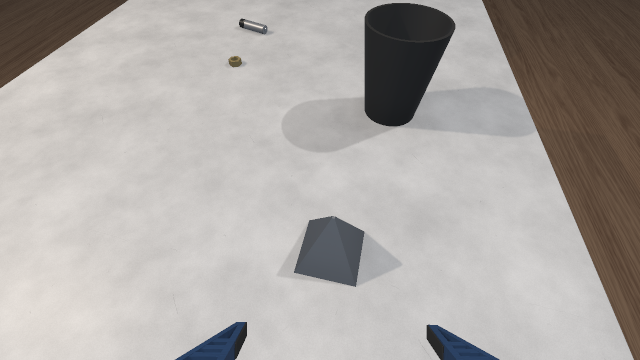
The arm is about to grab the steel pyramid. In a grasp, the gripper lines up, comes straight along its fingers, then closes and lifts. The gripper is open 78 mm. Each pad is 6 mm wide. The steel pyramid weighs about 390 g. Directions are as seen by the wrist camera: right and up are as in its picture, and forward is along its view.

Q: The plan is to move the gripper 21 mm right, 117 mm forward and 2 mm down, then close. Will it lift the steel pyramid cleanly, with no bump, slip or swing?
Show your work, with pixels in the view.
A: Open fingertips: (307, 261) and (402, 262)
Their height above the table: 7 mm
Way in: a finger hits the steel pyramid at (306, 260).
Answer: No
